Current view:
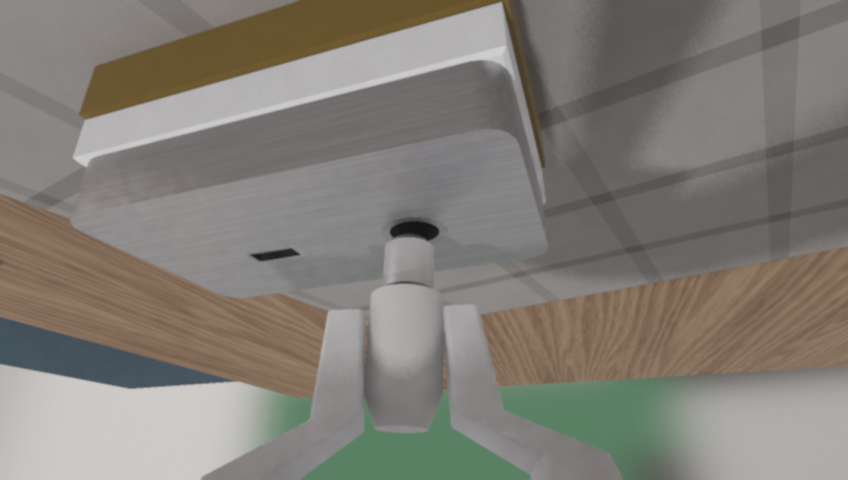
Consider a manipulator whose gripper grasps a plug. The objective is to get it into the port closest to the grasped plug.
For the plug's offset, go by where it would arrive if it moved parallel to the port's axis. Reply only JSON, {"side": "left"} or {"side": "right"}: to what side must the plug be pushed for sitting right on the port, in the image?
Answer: {"side": "right"}
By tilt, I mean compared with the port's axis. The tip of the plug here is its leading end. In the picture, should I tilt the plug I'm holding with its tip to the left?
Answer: Yes
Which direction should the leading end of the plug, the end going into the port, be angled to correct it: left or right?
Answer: left
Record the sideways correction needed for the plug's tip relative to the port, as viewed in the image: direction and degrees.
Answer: Left, 3°
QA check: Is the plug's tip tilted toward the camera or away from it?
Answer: The tip is tilted 3° away from the camera.
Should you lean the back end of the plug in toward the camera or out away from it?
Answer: away
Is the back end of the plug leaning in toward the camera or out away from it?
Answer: toward
